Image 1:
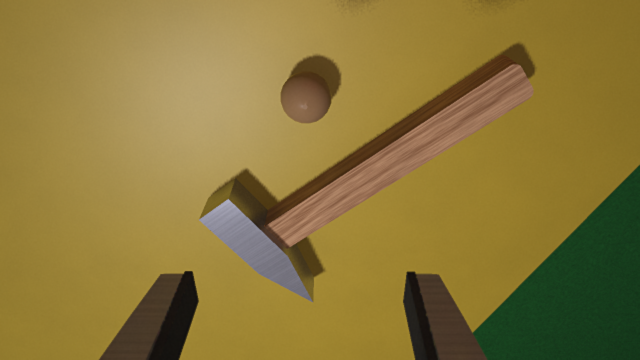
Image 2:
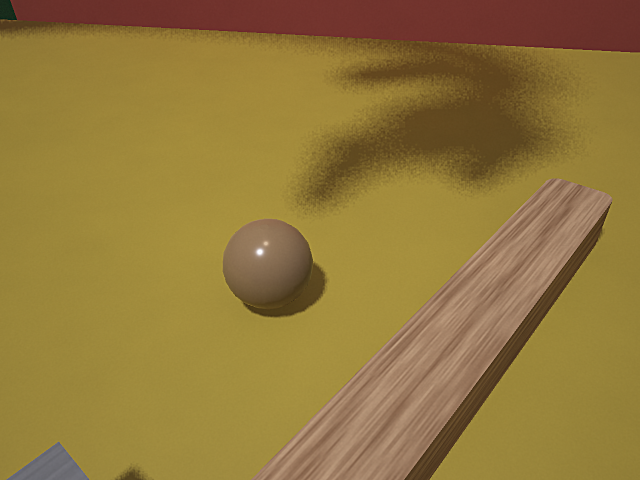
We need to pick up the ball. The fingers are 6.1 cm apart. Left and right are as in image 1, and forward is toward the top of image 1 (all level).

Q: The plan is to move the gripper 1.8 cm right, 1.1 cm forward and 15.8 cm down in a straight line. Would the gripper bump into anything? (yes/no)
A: yes
